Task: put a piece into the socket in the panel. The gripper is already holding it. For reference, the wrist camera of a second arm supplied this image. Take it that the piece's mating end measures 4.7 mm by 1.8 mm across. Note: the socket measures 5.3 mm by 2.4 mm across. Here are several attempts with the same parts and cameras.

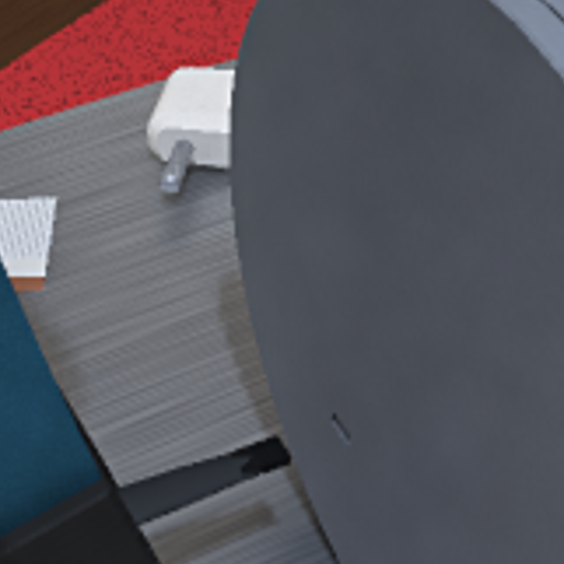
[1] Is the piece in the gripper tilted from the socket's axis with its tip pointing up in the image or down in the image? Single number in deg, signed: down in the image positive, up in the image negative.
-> 0
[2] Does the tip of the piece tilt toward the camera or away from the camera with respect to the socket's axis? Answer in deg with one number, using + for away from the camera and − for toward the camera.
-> 0
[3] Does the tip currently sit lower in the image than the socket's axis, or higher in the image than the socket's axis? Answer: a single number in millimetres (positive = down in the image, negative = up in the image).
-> 0.0
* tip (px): (284, 449)
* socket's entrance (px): (340, 428)

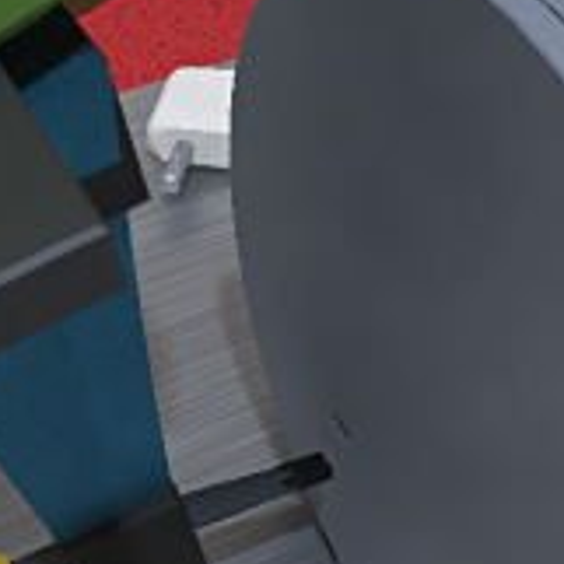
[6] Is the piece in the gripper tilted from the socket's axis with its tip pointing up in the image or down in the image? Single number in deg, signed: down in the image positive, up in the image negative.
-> 1
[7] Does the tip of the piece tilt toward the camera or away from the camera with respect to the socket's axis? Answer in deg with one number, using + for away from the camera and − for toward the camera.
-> -4
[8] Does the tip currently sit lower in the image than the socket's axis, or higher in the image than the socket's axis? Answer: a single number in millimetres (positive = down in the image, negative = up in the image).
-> 4.2
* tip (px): (326, 464)
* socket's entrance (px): (340, 428)

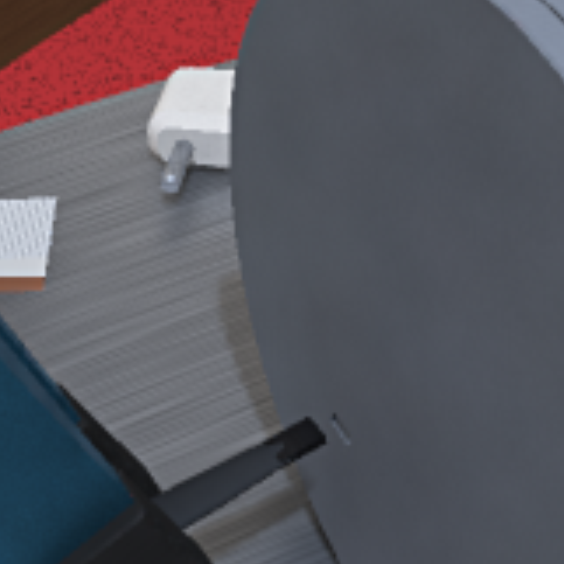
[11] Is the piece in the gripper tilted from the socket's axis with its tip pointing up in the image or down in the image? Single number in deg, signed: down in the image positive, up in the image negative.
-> -9
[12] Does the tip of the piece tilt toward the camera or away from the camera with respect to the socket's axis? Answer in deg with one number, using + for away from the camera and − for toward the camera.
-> -5
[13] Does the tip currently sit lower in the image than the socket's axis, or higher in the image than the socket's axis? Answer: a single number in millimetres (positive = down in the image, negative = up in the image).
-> -1.0
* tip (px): (318, 429)
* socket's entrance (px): (340, 428)
